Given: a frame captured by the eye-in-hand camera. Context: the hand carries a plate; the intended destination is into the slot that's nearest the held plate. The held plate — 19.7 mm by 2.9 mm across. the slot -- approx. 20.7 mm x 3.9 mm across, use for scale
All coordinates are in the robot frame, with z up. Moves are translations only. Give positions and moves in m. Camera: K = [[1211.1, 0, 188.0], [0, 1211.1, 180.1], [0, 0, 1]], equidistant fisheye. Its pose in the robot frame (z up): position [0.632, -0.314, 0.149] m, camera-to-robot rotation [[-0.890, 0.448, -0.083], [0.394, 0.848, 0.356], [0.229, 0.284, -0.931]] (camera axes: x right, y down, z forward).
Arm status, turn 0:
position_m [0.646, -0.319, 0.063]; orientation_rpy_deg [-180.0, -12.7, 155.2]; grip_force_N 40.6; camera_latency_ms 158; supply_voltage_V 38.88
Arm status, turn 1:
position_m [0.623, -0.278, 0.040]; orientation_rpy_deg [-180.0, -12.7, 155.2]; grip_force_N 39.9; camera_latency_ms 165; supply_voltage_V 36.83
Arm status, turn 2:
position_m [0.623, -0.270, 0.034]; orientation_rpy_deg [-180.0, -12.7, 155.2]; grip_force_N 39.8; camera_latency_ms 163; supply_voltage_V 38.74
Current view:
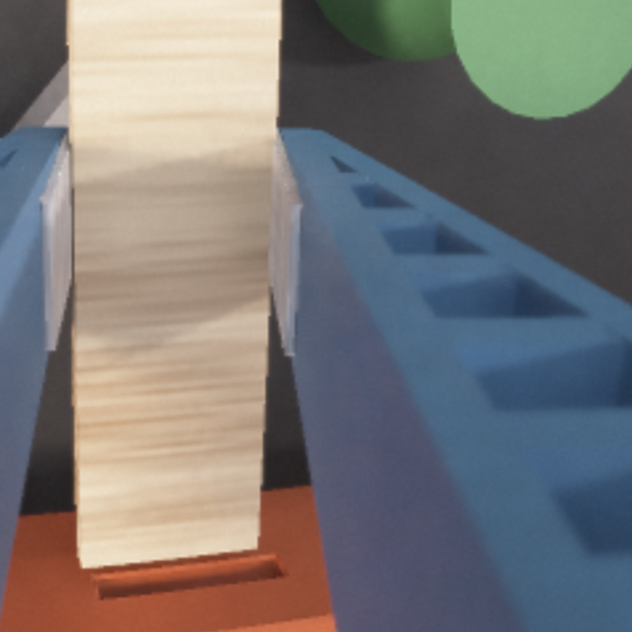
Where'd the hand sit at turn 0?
[0.646, -0.319, 0.063]
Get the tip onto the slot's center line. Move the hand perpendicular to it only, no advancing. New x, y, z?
[0.621, -0.269, 0.036]
